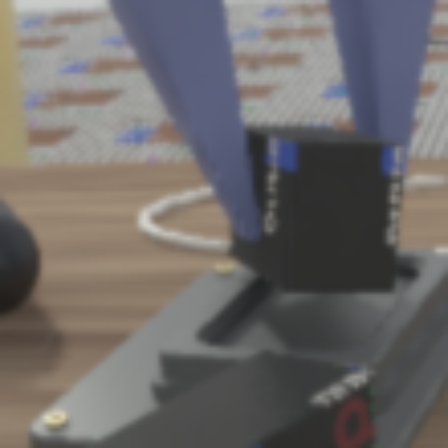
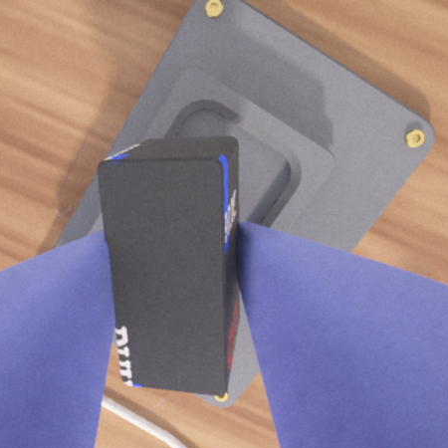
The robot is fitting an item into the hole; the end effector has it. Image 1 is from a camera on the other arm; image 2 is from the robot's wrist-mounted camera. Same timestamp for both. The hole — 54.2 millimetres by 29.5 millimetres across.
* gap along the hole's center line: 5 mm
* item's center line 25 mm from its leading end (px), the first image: [314, 146]
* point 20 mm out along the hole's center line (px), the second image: [182, 246]
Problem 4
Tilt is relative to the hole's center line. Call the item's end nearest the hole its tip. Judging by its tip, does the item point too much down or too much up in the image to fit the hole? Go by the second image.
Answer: up
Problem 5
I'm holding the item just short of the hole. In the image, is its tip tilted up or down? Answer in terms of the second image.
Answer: Up
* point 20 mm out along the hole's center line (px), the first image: [312, 198]
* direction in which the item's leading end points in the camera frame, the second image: [0.25, -0.34, 0.91]
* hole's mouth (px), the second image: [188, 227]
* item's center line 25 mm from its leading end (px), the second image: [168, 281]
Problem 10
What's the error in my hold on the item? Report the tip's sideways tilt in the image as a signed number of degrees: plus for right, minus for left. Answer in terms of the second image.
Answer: 8°
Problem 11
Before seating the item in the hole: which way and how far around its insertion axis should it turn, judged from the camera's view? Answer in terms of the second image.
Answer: clockwise 34°
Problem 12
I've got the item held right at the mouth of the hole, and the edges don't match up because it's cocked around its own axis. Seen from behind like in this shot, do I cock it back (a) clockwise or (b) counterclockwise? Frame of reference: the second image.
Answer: a
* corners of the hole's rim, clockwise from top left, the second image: [196, 98], [302, 166], [180, 341], [85, 282]
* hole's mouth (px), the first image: [317, 297]
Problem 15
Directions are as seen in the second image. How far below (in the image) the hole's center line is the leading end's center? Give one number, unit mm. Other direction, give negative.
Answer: 1
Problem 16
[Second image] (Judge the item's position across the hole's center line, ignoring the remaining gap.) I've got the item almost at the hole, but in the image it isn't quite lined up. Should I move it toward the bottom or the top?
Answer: top
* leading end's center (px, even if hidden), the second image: [193, 235]
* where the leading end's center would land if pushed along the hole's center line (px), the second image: [194, 232]
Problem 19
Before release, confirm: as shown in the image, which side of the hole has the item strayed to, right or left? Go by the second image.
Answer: Right
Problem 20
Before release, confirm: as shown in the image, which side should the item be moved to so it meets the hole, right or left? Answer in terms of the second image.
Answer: Left
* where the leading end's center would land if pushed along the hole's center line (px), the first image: [308, 296]
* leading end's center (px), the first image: [307, 274]
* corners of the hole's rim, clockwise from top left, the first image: [196, 342], [291, 251], [425, 257], [349, 350]
